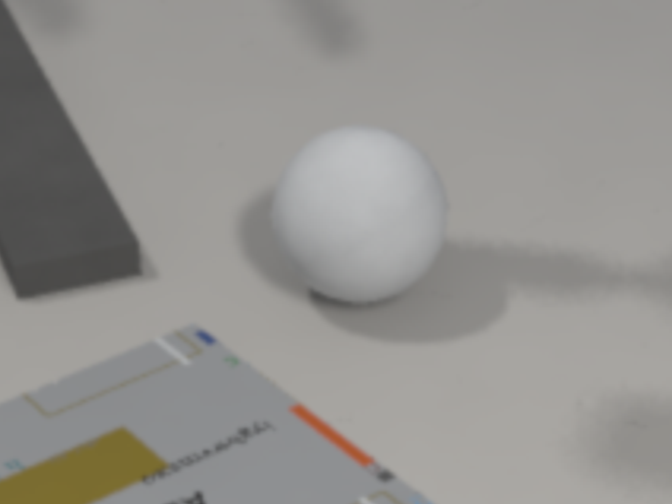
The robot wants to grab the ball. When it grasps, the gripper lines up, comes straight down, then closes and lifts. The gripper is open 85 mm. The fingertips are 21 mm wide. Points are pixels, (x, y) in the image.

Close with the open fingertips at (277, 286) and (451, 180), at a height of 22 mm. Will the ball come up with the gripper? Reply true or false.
true
